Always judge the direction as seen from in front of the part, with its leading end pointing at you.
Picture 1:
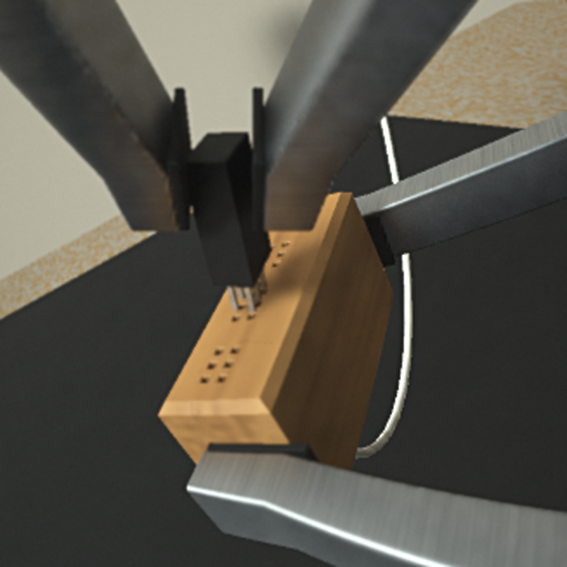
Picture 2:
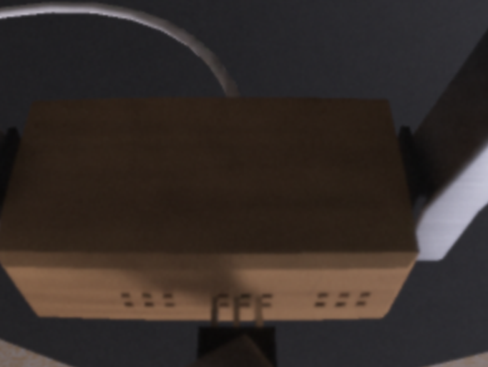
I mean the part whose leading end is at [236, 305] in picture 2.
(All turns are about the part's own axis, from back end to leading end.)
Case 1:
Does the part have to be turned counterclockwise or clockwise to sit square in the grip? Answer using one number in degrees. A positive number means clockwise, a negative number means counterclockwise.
19
